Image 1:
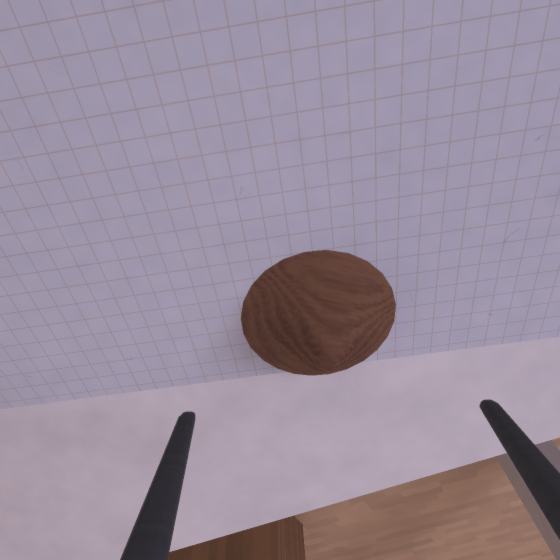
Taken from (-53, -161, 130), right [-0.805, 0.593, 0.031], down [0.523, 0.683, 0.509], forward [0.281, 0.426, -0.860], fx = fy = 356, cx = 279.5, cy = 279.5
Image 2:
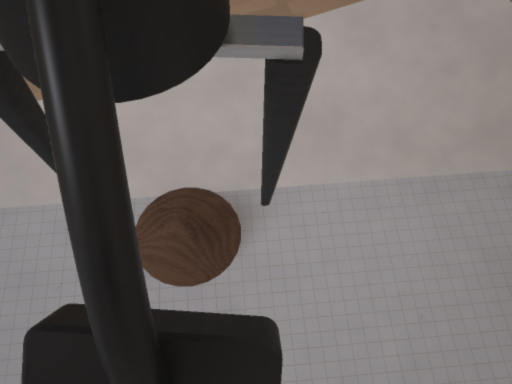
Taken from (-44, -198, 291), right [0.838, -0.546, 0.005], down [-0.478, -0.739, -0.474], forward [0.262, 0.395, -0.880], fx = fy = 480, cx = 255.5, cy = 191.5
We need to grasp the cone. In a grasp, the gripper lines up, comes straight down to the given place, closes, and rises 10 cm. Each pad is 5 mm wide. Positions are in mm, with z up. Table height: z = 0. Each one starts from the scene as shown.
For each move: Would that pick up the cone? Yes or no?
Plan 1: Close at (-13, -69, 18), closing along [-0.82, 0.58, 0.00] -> No
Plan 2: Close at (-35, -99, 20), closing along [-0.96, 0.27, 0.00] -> No
